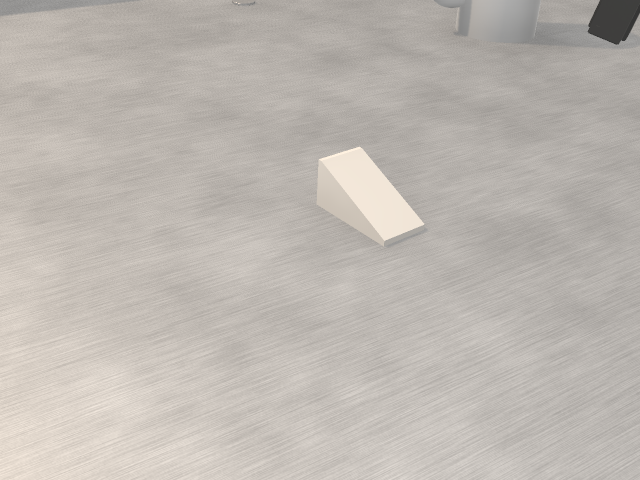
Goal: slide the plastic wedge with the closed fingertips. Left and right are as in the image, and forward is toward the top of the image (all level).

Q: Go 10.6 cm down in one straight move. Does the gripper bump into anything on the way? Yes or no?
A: Yes
